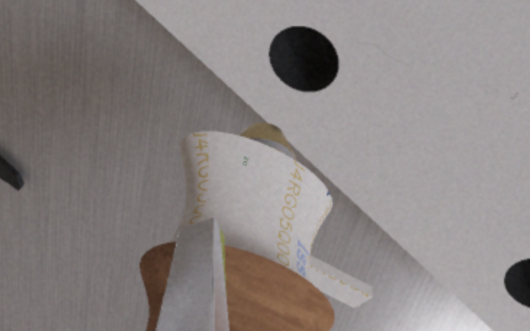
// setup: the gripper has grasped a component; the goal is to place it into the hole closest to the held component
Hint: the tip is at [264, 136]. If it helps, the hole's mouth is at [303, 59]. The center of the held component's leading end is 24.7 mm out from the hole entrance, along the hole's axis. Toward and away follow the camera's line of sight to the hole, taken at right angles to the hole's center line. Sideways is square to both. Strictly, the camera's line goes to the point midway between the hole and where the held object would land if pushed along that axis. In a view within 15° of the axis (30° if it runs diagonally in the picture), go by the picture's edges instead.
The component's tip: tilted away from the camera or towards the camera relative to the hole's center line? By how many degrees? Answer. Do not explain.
towards, 5°
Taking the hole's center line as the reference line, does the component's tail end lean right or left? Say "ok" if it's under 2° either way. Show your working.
Tip at [264, 136]
30 mm back along its center line: [240, 280]
If it were straight, that would be at [192, 245]
The difference has a component of 59.3 px right
At about 6.31 px/mm, that's 59.3 / 6.31 = 9.4 mm
Its tail end leans asin(9.4 / 30) = 18° that way, so its tip points left
=> right
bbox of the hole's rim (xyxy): [268, 25, 339, 92]
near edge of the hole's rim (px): [321, 32]
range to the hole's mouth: 19.3 cm
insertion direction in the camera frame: [0.44, -0.69, 0.57]
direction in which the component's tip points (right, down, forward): [0.19, -0.87, 0.47]
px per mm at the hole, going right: 5.3
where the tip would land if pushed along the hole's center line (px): [312, 62]
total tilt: 19°
